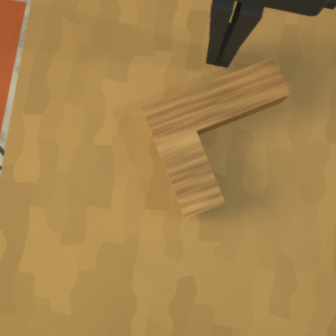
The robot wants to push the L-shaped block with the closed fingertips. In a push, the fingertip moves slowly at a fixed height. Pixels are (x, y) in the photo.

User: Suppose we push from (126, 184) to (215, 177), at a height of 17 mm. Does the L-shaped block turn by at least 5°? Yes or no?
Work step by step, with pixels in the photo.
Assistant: In the photo, it goes mostly right.
The center of mass is at (205, 129).
The push's line passes below the center of mass.
Pushing right, below the center of mass, turns it counterclockwise.
Answer: Yes
